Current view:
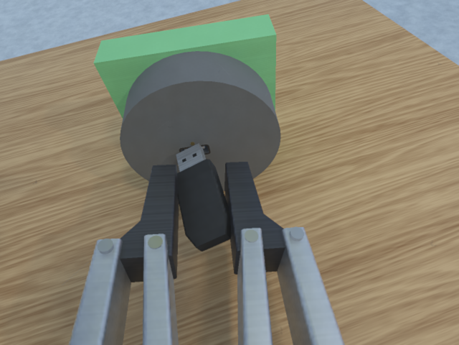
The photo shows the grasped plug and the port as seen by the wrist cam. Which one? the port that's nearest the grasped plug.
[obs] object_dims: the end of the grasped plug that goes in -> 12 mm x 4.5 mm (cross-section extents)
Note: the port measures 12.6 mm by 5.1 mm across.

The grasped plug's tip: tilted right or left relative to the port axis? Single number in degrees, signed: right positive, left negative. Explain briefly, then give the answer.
Tip at [189, 151]
30 mm back along its center line: [203, 204]
If it were straight, that would be at [189, 206]
The difference has a component of 13.6 px right
At about 2.52 px/mm, that's 13.6 / 2.52 = 5.4 mm
Its rear end leans asin(5.4 / 30) = 10° that way, so its tip points left
Final answer: -10

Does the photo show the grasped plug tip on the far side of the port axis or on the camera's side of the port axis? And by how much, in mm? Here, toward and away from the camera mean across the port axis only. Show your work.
Tip at [189, 151], port at [194, 151]
Gap along the axis ≈ 3.1 mm
Pushed straight in, it lands at [189, 146]
Its miss has a component of 4.7 px towards the camera
Scale that way ≈ 1.45 px/mm
Offset = 4.7 / 1.45 = 3.2 mm
Final answer: camera's side, 3.2 mm

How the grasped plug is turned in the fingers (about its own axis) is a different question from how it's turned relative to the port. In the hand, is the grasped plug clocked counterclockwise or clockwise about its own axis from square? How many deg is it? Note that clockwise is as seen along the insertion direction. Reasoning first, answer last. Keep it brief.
Across its tip, its midline runs from [178, 157] to [200, 145]
Square in the fingers, that would run from [176, 153] to [202, 149]
So it's rolled about 24° counterclockwise
Final answer: counterclockwise, 24°

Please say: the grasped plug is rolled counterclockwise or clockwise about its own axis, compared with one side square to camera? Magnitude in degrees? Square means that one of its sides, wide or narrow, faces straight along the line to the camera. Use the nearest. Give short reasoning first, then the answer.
Across its tip, its midline runs from [178, 157] to [200, 145]
Square to the camera, that would run from [176, 154] to [201, 148]
So it's rolled about 18° counterclockwise
Final answer: counterclockwise, 18°

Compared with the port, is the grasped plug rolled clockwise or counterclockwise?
counterclockwise
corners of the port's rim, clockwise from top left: [180, 149], [207, 145], [208, 152], [183, 156]
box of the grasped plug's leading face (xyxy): [175, 142, 202, 159]
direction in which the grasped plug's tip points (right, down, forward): [-0.27, -0.76, 0.59]
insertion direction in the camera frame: [-0.09, -0.78, 0.62]
